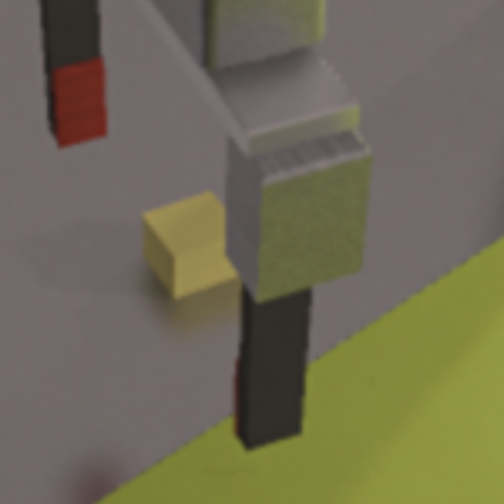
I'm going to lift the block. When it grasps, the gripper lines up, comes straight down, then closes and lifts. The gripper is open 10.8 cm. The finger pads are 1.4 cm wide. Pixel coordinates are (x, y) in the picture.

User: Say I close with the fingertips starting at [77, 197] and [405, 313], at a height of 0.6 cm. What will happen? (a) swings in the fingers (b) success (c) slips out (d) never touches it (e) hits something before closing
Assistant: b
